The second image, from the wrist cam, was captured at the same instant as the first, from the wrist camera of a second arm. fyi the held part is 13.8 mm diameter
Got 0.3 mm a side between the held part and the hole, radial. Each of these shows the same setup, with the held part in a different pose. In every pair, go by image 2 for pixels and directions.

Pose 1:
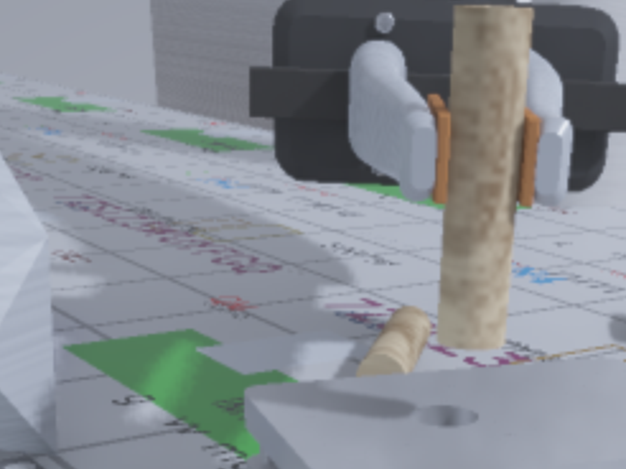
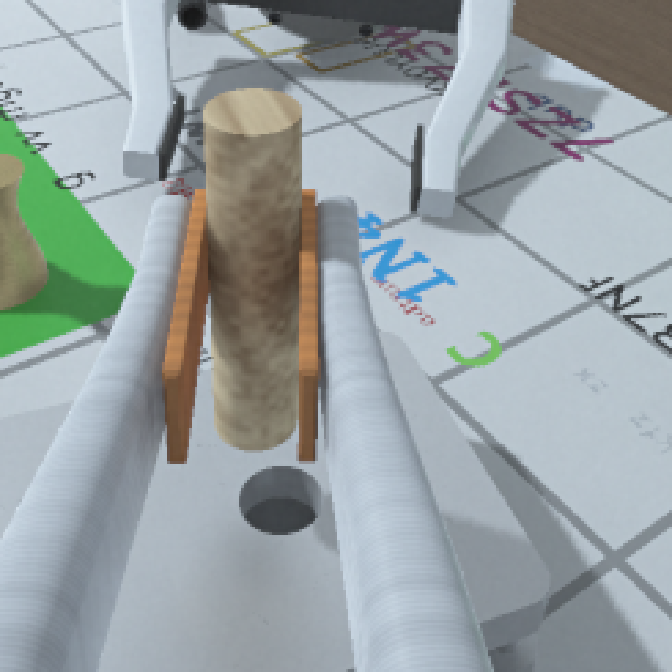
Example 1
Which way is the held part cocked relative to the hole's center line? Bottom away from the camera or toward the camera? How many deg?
0°
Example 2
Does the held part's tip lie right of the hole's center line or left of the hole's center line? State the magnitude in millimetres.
4 mm left
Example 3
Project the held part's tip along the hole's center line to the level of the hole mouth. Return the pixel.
(255, 488)

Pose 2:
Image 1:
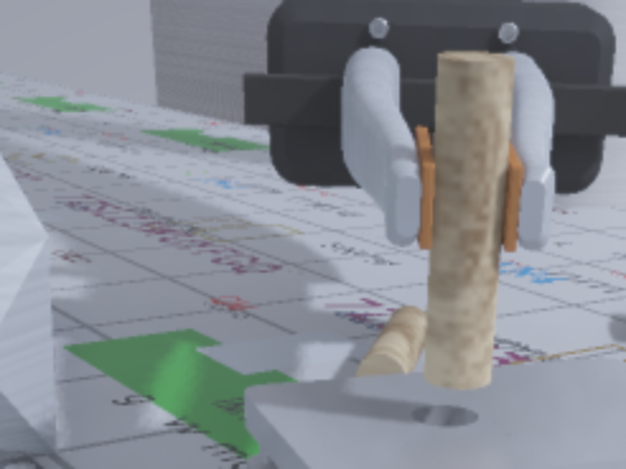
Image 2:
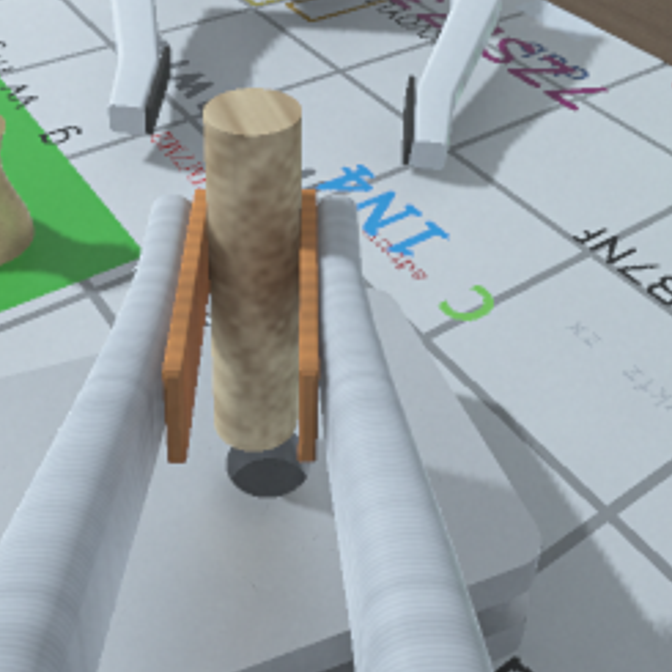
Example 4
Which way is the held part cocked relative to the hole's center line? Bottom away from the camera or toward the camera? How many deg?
3° toward
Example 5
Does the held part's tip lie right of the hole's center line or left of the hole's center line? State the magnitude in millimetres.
2 mm left
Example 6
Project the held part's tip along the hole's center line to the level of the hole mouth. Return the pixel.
(256, 454)
